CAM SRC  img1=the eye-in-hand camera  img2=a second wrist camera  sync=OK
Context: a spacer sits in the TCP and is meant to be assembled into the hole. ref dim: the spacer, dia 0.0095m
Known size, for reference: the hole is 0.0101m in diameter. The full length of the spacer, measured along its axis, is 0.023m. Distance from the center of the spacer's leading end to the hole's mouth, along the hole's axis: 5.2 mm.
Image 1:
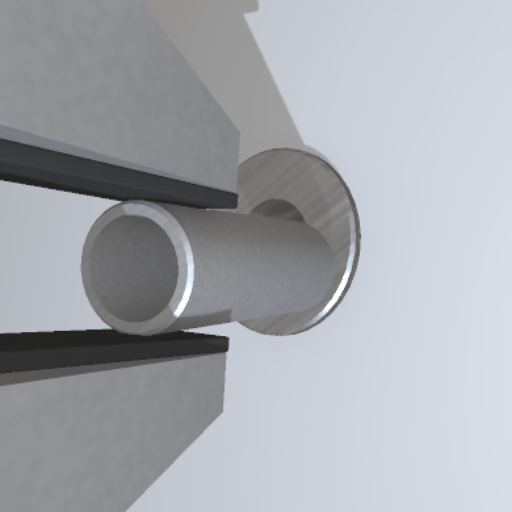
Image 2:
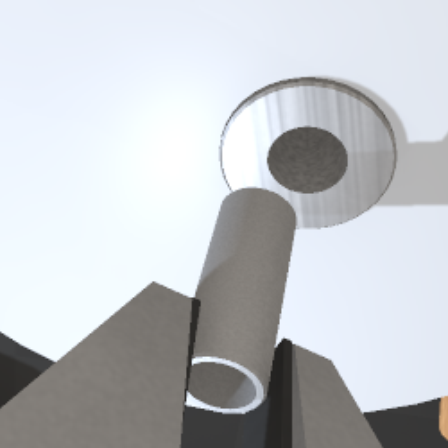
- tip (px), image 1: [292, 266]
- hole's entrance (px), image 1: [273, 241]
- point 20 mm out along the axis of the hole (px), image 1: [126, 220]
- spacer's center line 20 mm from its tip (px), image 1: [162, 268]
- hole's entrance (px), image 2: [307, 160]
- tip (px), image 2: [258, 216]
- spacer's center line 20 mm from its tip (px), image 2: [225, 359]
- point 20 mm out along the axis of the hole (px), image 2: [310, 274]
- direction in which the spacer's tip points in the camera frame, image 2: [0.19, -0.54, 0.82]
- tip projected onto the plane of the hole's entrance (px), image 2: [259, 190]
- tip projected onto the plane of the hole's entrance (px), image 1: [321, 269]
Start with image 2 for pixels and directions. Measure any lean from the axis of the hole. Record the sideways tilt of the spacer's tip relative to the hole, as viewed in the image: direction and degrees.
Right, 7.1°
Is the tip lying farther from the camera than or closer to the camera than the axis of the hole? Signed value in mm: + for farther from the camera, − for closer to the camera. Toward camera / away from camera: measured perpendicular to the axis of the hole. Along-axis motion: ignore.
4.8
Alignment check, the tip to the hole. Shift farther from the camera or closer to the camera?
closer
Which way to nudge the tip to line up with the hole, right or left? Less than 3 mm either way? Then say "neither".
right
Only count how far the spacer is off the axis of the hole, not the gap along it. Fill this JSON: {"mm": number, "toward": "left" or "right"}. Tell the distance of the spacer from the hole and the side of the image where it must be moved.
{"mm": 5.9, "toward": "right"}
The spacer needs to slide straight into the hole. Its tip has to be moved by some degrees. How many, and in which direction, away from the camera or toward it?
6.7 degrees, away from the camera.
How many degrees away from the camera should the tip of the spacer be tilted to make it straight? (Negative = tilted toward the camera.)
6.7°
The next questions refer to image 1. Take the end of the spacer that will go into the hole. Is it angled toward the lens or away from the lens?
Away from the lens
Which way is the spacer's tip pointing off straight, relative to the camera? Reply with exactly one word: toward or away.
away
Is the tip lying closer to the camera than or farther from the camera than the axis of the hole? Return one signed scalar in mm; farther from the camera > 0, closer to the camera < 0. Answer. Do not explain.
-7.2
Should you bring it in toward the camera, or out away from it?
Out away from it
